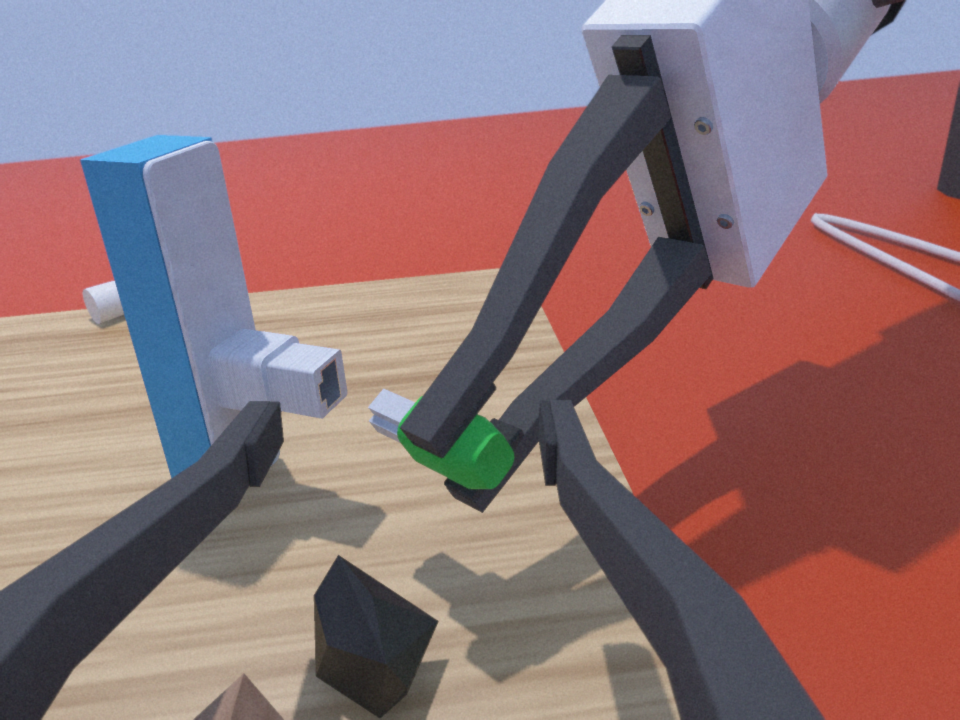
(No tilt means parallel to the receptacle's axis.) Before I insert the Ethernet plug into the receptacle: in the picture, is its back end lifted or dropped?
Dropped
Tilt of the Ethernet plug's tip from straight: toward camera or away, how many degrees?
Away, 19°
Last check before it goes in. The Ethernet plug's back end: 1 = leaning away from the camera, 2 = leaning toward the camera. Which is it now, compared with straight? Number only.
2
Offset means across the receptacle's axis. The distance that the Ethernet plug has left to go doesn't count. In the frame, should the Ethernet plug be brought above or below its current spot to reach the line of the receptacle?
Above
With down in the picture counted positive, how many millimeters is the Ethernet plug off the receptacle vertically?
4.7 mm
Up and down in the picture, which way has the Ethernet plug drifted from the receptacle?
Down
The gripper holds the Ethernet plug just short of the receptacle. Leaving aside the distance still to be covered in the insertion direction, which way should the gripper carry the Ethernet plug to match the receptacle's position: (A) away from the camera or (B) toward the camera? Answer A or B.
A
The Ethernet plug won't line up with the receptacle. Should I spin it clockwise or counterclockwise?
Spin it 26° clockwise.
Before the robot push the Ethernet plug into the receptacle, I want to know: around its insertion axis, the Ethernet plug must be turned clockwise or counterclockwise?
Clockwise
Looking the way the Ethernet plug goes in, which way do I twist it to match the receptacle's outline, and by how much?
Clockwise, 26°
